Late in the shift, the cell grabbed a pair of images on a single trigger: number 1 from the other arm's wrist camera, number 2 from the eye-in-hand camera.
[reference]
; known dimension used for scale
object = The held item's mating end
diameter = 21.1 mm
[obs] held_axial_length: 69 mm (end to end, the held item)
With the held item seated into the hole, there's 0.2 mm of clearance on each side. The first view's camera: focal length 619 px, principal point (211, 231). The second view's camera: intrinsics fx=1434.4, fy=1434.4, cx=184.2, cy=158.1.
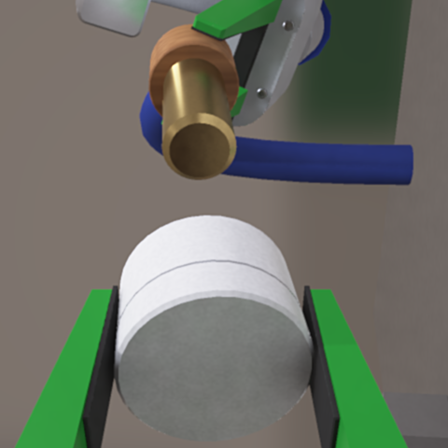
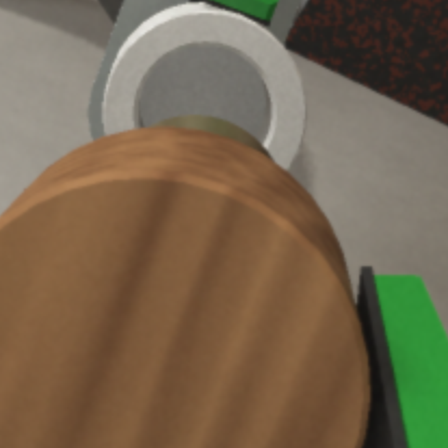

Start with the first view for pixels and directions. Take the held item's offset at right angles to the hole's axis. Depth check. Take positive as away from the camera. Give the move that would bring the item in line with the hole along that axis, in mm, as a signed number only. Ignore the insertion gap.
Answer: +2
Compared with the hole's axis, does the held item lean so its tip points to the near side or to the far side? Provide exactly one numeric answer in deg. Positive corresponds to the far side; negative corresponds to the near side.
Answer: +4
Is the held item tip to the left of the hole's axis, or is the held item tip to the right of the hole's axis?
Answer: Right
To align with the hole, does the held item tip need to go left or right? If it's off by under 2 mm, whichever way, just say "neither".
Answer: Left
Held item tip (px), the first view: (199, 150)
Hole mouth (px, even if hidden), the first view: (205, 288)
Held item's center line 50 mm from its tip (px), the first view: (193, 85)
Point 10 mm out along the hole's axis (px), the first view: (201, 260)
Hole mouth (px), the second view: (205, 113)
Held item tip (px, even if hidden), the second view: (195, 202)
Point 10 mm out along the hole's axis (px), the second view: (206, 121)
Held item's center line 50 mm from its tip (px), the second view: (164, 318)
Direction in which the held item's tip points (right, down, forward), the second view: [0.06, -0.16, 0.99]
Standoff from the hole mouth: 0.063 m
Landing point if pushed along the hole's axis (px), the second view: (187, 127)
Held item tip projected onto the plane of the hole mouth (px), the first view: (220, 279)
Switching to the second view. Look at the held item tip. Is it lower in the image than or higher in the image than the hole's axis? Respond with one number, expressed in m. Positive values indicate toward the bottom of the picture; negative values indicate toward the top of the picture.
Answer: +0.002
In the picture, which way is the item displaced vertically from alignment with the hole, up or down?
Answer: Down
